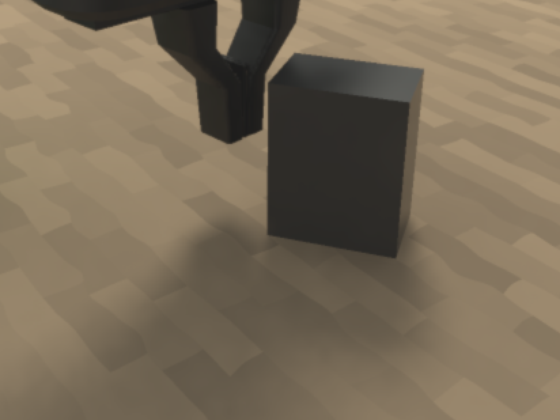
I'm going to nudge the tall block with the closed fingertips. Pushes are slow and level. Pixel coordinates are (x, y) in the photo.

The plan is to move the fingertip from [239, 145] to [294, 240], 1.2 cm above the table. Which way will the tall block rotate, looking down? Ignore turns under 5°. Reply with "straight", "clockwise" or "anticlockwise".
anticlockwise
